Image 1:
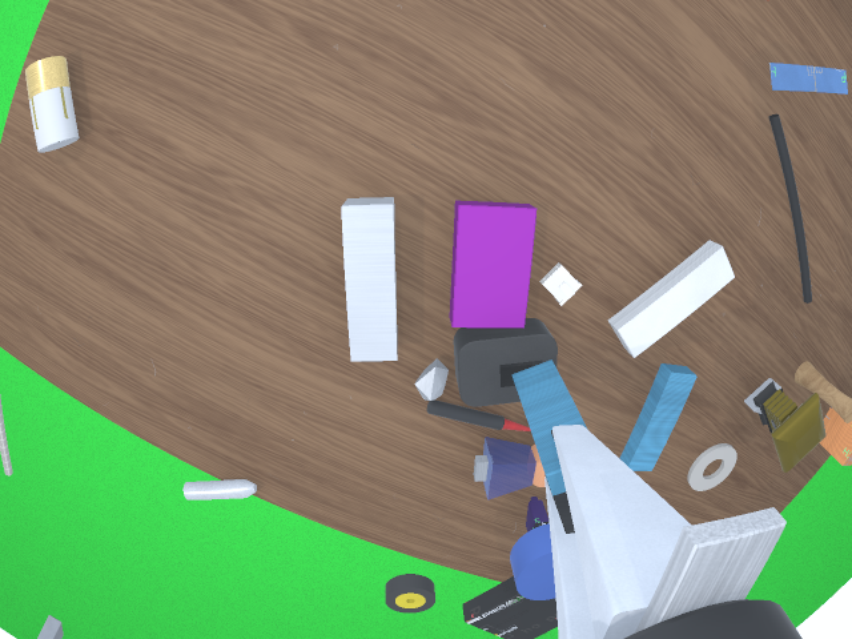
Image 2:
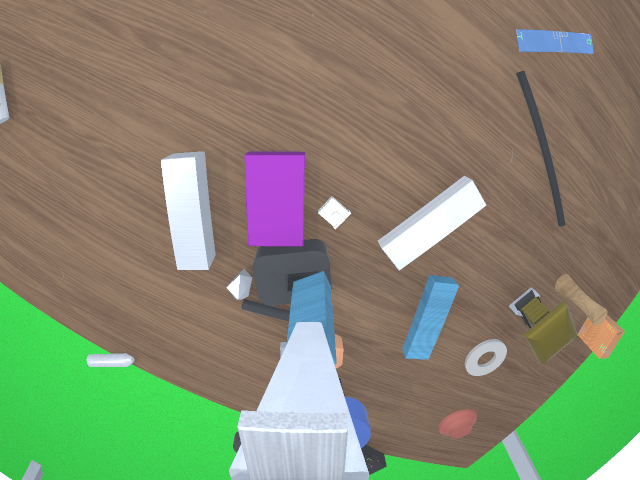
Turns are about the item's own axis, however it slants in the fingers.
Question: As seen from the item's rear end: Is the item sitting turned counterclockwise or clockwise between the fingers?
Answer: Counterclockwise

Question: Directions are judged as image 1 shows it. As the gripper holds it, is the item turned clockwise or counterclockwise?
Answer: Counterclockwise

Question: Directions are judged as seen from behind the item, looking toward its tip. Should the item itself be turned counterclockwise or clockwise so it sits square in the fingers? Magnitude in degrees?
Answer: Clockwise, 22.4 deg

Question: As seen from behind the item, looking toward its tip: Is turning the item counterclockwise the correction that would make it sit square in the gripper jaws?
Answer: No
